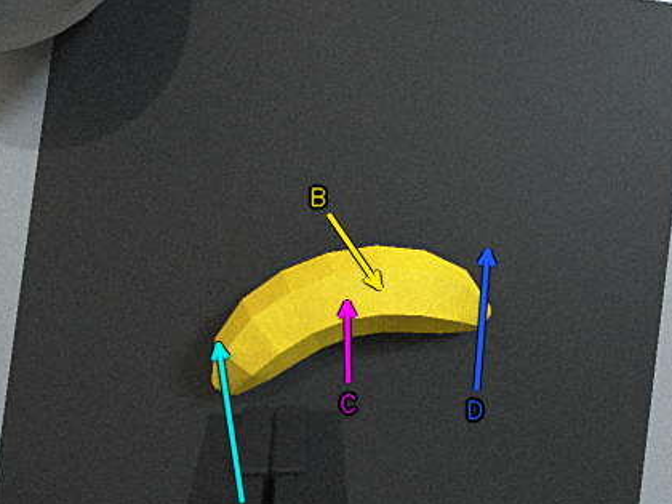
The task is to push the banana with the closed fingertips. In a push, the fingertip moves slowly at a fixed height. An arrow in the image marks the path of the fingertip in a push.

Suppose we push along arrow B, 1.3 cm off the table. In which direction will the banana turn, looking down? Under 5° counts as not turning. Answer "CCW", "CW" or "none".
CW
